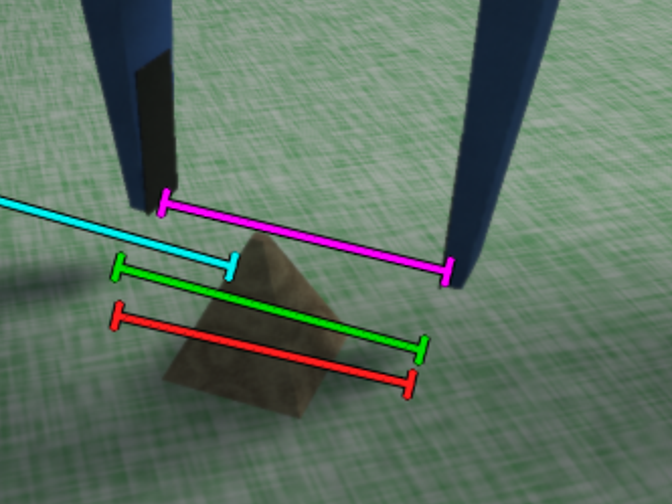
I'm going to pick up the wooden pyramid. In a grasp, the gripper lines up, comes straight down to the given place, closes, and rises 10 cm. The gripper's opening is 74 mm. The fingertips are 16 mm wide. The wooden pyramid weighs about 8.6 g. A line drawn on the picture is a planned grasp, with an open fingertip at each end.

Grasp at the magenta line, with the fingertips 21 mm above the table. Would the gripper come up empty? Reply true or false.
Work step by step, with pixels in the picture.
Open fingertips: (163, 202) and (447, 271)
Way in: clear.
Between the pads: nothing. They close 7 mm to the side of it.
Answer: true
